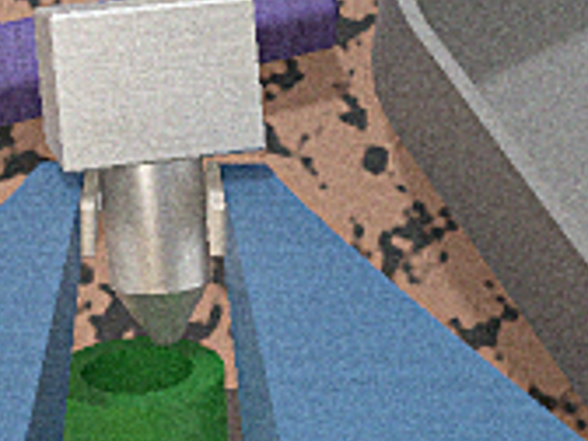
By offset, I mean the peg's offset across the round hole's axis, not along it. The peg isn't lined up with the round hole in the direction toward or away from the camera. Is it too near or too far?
Too far
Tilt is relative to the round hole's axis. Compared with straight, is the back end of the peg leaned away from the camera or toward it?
Away from the camera
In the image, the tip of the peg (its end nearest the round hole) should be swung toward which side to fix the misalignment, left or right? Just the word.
left
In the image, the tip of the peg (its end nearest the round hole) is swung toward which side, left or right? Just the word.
right
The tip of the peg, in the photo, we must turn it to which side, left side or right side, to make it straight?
left
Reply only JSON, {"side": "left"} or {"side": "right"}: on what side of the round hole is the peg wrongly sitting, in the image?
{"side": "right"}
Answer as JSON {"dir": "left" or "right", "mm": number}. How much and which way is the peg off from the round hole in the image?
{"dir": "right", "mm": 3.9}
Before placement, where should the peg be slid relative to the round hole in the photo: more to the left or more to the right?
It should be slid more to the left.
